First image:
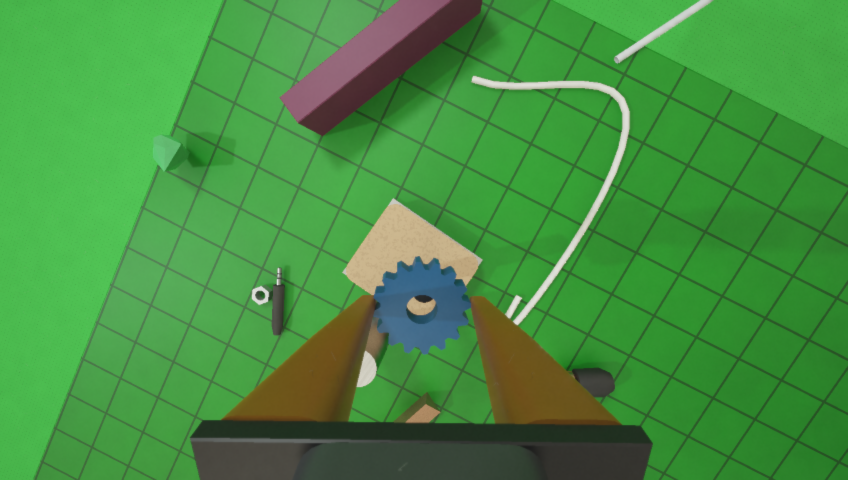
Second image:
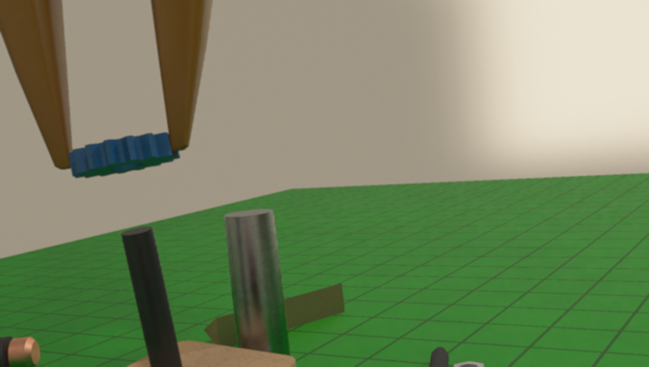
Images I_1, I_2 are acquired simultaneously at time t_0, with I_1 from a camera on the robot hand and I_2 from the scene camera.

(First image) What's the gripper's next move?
Swing the held part's back end 3° left and 12° up in the image, pivoting on its leading end. Move the held part 2 mm right and 1 mm up in the image. Then guide it straight on.
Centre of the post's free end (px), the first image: (424, 290)
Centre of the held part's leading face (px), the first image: (420, 301)
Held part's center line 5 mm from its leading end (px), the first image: (421, 305)
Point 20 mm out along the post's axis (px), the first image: (424, 297)
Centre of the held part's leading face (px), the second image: (127, 167)
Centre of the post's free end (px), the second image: (136, 230)
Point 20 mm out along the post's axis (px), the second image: (126, 184)
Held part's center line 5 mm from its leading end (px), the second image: (125, 155)
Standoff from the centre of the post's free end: 27 mm
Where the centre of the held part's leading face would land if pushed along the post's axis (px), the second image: (141, 229)
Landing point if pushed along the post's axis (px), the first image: (421, 292)

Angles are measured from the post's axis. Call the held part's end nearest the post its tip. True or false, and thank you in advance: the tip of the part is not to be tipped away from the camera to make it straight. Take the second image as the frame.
False

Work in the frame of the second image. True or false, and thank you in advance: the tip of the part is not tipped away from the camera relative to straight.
True

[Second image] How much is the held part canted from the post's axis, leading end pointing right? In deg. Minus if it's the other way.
-1

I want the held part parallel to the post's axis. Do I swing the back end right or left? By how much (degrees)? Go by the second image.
Left, 1°
